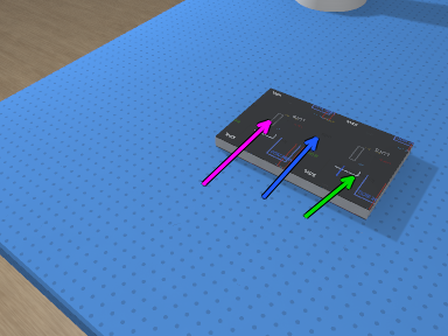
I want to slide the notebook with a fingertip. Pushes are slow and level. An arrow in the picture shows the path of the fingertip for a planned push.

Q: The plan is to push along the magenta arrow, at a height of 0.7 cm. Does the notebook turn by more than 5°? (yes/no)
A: yes
